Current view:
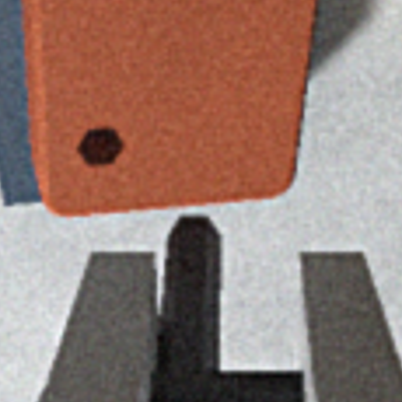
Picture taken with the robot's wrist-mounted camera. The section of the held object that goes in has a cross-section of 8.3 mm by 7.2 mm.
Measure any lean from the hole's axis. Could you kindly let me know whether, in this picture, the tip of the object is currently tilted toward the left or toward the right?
The tip is tilted toward the right.

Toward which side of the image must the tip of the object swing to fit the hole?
Left

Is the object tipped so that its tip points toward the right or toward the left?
Its tip points toward the right.

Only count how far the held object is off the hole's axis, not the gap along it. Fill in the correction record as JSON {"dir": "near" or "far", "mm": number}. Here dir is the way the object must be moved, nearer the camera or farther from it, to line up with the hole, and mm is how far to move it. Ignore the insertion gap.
{"dir": "far", "mm": 3.7}

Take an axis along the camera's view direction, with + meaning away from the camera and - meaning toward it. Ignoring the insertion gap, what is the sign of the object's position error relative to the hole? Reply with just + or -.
-

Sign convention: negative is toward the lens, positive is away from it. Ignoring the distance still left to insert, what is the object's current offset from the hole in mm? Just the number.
-3.7

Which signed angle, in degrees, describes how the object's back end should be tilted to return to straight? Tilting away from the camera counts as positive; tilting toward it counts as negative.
+10°

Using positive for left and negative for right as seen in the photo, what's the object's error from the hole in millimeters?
-9.5 mm

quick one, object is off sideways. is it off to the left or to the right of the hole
to the right
